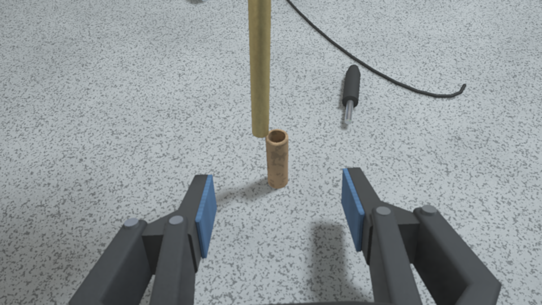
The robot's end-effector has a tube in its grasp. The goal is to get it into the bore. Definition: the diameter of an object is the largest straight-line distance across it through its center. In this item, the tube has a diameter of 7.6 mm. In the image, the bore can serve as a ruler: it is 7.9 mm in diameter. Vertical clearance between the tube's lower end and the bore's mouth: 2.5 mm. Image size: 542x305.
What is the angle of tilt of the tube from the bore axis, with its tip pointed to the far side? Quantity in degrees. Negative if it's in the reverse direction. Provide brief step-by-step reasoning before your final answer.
Tip at [260, 131]
50 mm back along its center line: [259, 28]
If it were straight, that would be at [252, 27]
The difference has a component of 1.2 px to the near side
At about 1.5 px/mm, that's 1.2 / 1.5 = 0.8 mm
Its top leans asin(0.8 / 50) = 1° that way, so its tip points to the far side
Answer: 1
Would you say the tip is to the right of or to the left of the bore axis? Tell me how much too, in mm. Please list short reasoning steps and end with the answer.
Tip at [260, 131], bore at [276, 136]
Gap along the axis ≈ 2.5 mm
Pushed straight in, it lands at [260, 135]
Its miss has a component of 16.0 px left
Scale that way ≈ 2.24 px/mm
Offset = 16.0 / 2.24 = 7.1 mm
Answer: left, 7.1 mm
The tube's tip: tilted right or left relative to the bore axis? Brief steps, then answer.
Tip at [260, 131]
50 mm back along its center line: [259, 28]
If it were straight, that would be at [252, 27]
The difference has a component of 6.8 px right
At about 2.92 px/mm, that's 6.8 / 2.92 = 2.3 mm
Its top leans asin(2.3 / 50) = 3° that way, so its tip points left
Answer: left
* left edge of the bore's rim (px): [267, 136]
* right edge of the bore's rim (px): [285, 135]
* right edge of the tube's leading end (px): [269, 131]
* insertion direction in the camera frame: [0.03, 0.67, 0.74]
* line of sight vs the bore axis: 45°
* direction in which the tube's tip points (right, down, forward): [-0.02, 0.66, 0.75]
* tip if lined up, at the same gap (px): [276, 132]
